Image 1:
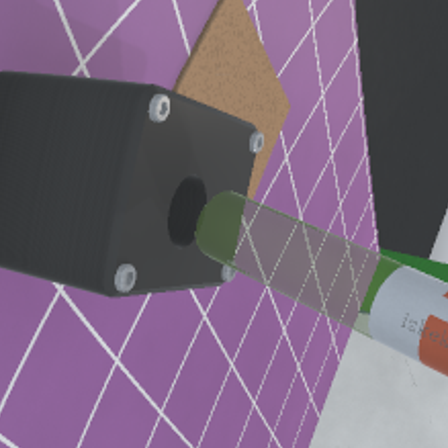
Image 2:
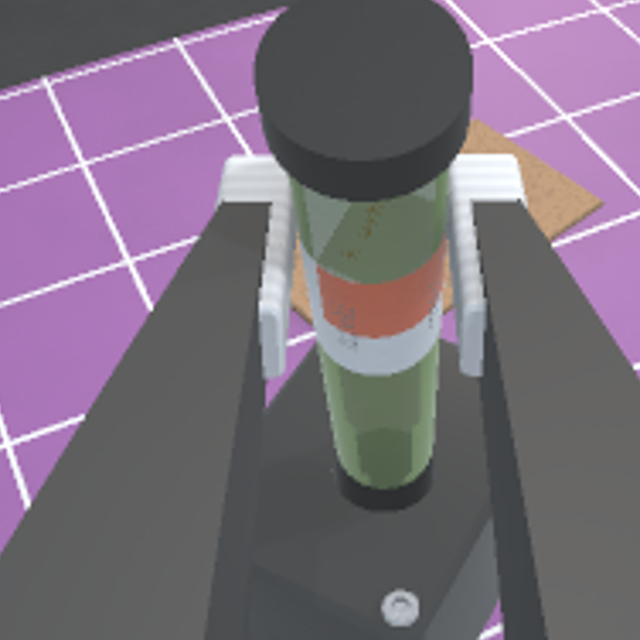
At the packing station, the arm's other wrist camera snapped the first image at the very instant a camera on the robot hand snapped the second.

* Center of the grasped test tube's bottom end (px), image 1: (219, 223)
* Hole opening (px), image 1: (187, 211)
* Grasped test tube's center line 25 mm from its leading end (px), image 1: (285, 254)
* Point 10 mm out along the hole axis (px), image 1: (218, 218)
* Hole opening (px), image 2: (384, 469)
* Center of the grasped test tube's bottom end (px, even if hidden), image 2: (384, 443)
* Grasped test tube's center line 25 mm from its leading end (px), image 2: (381, 397)
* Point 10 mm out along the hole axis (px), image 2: (384, 438)
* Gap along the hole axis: 11 mm
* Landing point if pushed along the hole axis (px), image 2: (385, 479)
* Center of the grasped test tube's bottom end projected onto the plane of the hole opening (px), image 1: (183, 215)

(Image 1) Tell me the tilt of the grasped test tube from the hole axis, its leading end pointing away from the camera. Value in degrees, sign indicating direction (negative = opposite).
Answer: +17

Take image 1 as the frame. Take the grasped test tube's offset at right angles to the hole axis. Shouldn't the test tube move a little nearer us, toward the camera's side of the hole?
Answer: No

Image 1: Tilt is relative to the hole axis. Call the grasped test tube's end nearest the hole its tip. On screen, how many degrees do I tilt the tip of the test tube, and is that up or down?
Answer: 9°, down

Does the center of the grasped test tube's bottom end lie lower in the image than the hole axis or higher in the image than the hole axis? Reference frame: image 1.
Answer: Lower

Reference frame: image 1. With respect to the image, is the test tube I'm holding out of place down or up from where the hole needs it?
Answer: down

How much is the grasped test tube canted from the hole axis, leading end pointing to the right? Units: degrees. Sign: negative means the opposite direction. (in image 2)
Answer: +1

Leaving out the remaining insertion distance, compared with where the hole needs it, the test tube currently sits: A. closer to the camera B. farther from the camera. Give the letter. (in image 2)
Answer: A
